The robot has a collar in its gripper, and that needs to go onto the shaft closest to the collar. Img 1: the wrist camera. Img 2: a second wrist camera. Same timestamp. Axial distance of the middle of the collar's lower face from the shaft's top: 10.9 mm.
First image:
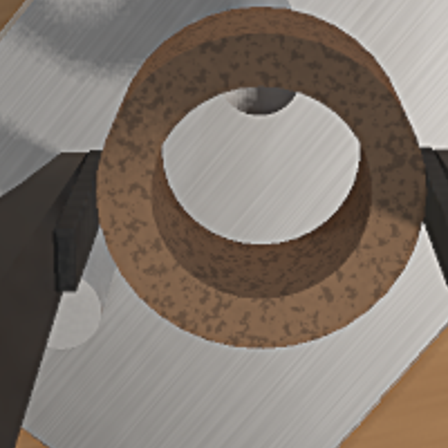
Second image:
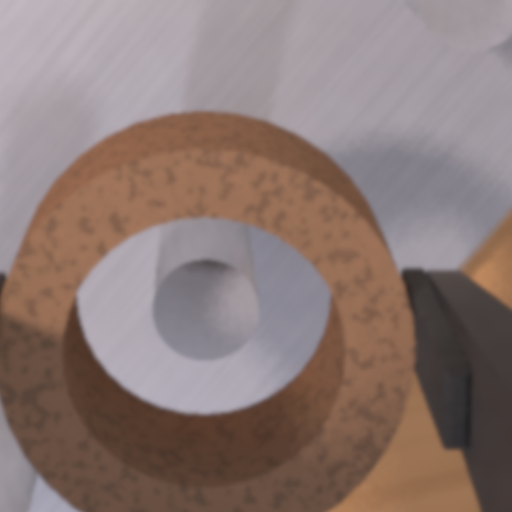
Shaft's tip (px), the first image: x=259, y=74
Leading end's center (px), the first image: x=261, y=150
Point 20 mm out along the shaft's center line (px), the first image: x=259, y=126
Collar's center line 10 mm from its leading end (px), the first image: x=261, y=182
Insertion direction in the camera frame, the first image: [-0.01, -0.15, 0.99]
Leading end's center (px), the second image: x=204, y=294
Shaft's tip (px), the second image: x=205, y=310
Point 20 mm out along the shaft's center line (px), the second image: x=206, y=400
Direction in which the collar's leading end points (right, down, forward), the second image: [-0.01, -0.16, 0.99]
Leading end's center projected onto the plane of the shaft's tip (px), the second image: x=203, y=253
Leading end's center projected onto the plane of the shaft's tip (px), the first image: x=260, y=120

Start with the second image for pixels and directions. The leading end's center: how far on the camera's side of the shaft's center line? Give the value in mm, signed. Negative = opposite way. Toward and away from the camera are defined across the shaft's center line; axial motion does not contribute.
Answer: 5

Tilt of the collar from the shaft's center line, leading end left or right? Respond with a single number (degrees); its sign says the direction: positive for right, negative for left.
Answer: 0
